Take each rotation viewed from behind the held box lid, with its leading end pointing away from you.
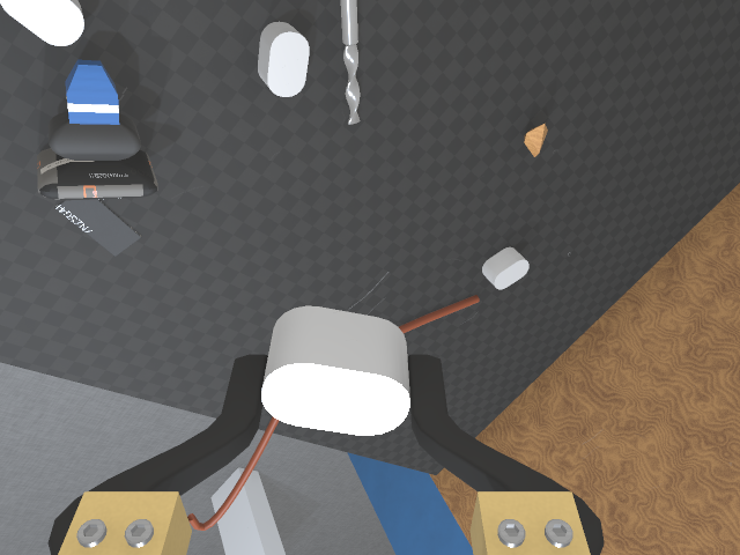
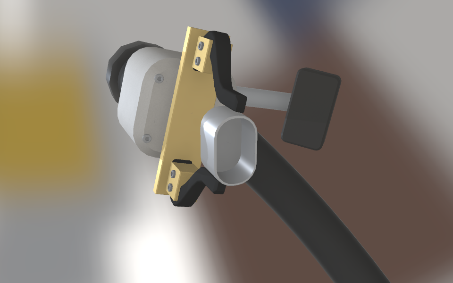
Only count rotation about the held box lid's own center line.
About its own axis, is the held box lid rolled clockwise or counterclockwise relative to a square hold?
Clockwise

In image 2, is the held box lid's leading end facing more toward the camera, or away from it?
Toward

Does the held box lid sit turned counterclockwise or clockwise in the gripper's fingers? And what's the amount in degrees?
Clockwise, 13 deg
